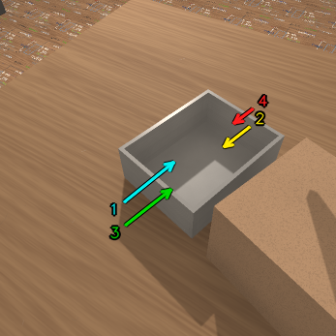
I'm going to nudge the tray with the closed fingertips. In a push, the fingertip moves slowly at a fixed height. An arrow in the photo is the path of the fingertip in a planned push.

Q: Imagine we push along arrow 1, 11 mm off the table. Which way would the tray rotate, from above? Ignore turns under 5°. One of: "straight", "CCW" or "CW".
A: CW
